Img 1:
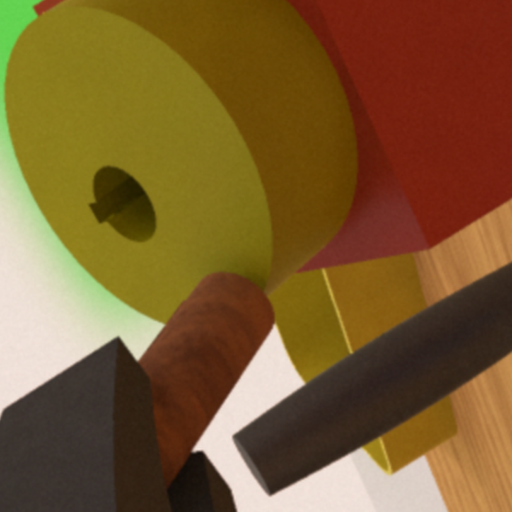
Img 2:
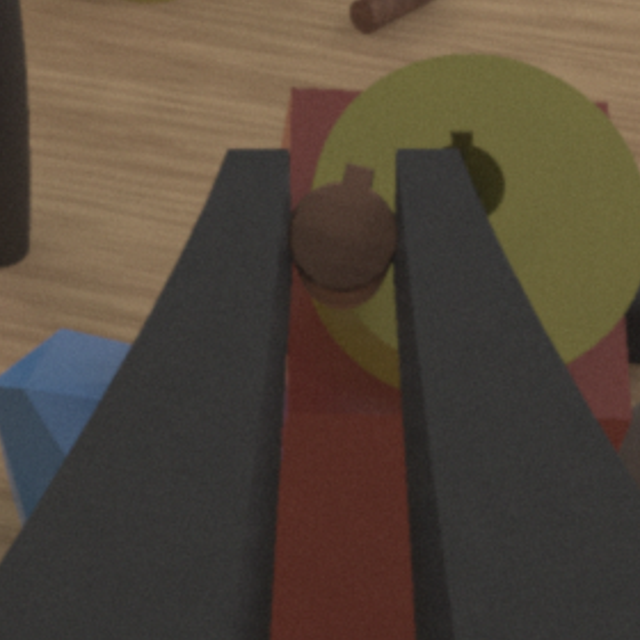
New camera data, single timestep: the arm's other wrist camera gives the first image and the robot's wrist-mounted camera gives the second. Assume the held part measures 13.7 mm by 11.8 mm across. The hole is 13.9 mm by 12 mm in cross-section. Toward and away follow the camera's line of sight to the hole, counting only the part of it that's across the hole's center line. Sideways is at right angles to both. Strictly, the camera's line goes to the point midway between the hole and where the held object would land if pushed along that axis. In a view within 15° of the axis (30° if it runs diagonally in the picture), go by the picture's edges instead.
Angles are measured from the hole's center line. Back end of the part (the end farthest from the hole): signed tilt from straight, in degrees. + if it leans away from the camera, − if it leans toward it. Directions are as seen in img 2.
-13°
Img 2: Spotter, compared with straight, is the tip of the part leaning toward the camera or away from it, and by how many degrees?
Away from the camera, 13°
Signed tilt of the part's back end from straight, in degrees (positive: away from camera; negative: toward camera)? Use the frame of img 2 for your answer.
-13°
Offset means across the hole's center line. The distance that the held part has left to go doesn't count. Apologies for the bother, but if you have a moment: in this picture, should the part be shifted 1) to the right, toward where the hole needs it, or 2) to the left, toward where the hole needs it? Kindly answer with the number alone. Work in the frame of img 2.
1
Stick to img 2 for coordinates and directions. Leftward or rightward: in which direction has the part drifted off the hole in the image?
Leftward
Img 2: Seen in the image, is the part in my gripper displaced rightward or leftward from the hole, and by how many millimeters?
Leftward, 9.7 mm
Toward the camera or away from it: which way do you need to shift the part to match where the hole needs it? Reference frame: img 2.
Away
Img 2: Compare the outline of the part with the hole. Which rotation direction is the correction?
Counterclockwise
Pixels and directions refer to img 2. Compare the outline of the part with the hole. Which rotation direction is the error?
Clockwise
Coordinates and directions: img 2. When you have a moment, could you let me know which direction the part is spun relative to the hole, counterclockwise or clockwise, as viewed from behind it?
Clockwise
